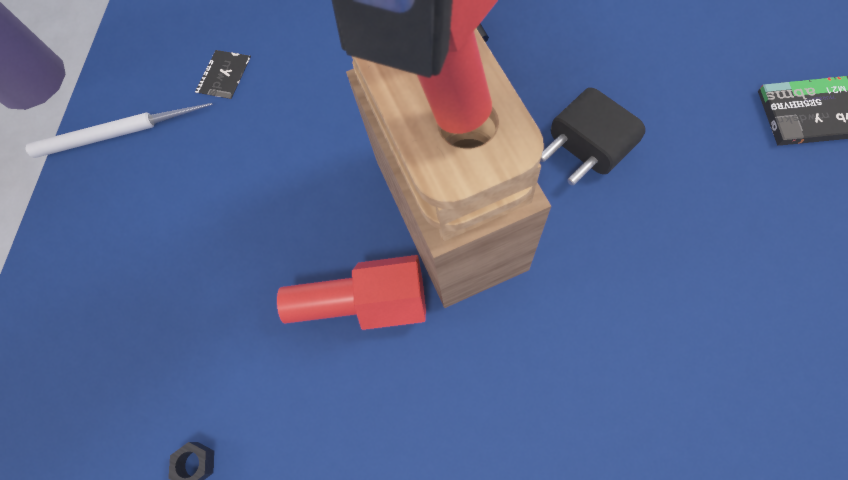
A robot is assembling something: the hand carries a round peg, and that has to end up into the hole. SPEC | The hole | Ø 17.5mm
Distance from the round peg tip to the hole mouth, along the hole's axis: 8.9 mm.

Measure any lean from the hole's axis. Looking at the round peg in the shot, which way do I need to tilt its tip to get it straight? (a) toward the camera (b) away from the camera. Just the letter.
b
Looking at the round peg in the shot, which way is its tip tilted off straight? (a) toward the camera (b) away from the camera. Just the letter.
a
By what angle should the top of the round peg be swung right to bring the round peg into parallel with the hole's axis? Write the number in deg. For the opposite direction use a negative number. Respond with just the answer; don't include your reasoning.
11
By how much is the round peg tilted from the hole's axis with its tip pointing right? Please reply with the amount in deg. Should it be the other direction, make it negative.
11
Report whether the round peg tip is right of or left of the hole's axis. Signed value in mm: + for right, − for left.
-1.4
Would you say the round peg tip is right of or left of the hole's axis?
left
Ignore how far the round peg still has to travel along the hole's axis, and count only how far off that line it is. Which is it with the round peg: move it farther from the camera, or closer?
Move it farther from the camera, 1.3 mm.
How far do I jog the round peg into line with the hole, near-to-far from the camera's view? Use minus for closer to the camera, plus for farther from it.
+1.3 mm
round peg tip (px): x=463, y=109
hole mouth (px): x=467, y=122
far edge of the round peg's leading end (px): x=463, y=86
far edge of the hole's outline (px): x=467, y=98
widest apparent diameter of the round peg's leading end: 59 px
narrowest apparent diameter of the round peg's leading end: 45 px
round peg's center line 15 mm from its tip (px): x=450, y=73
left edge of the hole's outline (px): x=439, y=123
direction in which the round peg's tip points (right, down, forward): [0.28, 0.41, 0.87]
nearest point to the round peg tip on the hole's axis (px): x=467, y=105
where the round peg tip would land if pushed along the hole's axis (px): x=463, y=126
